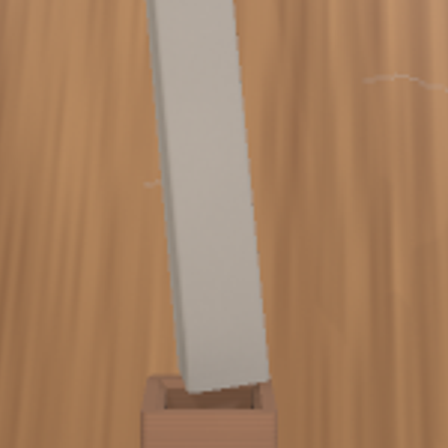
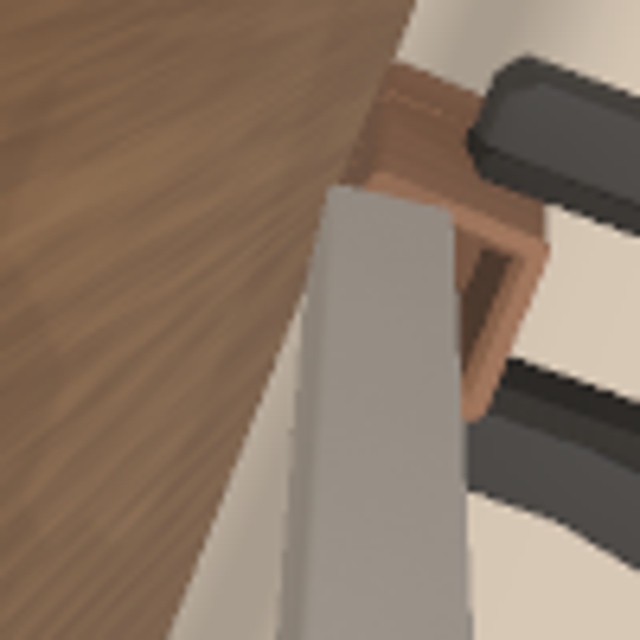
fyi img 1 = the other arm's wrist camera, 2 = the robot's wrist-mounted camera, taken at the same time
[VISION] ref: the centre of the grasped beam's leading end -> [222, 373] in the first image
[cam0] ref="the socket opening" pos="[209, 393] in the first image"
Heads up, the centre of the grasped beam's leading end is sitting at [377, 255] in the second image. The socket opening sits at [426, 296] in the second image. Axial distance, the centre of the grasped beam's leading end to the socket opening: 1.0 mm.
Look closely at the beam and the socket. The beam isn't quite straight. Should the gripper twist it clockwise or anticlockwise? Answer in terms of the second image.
clockwise
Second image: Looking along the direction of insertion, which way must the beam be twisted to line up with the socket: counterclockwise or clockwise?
clockwise
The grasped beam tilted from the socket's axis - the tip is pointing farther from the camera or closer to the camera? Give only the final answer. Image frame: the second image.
Closer
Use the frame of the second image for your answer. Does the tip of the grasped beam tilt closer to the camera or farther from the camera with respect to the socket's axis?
Closer
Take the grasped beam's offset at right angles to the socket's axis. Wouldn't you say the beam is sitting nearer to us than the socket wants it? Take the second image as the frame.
Yes
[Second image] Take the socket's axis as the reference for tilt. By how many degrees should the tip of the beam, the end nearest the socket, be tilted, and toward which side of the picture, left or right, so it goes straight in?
3° to the right
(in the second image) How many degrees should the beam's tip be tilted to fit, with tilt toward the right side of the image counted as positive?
3°
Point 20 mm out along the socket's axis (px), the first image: [209, 217]
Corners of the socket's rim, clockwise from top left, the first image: [167, 380], [251, 380], [254, 406], [163, 406]
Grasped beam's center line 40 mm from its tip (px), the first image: [192, 45]
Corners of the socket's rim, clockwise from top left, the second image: [391, 209], [512, 262], [462, 383], [341, 329]
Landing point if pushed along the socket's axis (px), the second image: [378, 251]
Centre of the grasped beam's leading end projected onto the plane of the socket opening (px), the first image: [222, 381]
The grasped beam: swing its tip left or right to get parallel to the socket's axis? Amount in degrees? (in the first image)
Left, 5 degrees
